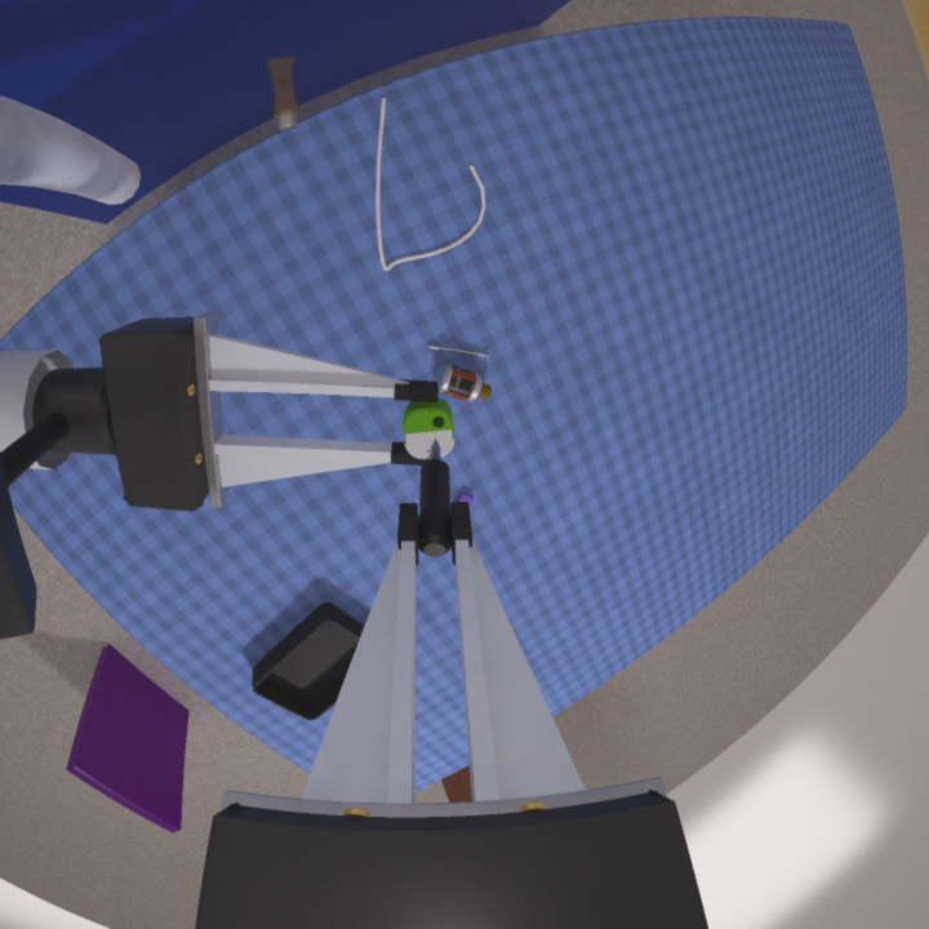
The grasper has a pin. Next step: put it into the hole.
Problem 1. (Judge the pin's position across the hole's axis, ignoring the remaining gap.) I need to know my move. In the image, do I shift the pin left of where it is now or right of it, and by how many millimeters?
Right of it, 2 mm

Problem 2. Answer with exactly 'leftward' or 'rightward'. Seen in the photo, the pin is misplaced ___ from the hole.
leftward

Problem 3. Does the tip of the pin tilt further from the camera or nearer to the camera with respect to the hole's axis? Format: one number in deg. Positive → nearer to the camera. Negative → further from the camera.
17
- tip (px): [435, 438]
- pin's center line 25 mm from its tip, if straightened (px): [436, 463]
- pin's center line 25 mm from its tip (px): [435, 478]
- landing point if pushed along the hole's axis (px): [435, 433]
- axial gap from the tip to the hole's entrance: 6 mm

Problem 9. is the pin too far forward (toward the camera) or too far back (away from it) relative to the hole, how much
too far back, 5 mm

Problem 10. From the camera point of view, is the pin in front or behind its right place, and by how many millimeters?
Behind, 5 mm
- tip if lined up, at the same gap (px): [438, 427]

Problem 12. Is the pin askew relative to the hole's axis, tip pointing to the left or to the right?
right
